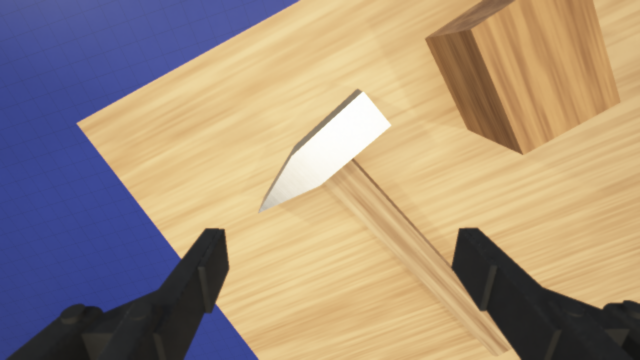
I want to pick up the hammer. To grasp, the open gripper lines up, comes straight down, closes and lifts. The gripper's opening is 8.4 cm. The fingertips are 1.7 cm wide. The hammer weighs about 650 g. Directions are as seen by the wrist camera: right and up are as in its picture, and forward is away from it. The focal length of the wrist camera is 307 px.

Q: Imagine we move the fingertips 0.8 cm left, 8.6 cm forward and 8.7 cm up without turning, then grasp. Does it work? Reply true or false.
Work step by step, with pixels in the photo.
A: Open fingertips: (255, 84) and (384, 85)
Their height above the table: 2.1 cm
Way in: clear.
The fingers overlap it by 0.8 cm from their tips.
They only catch its edge, so the first finger pushes it aside.
Answer: false
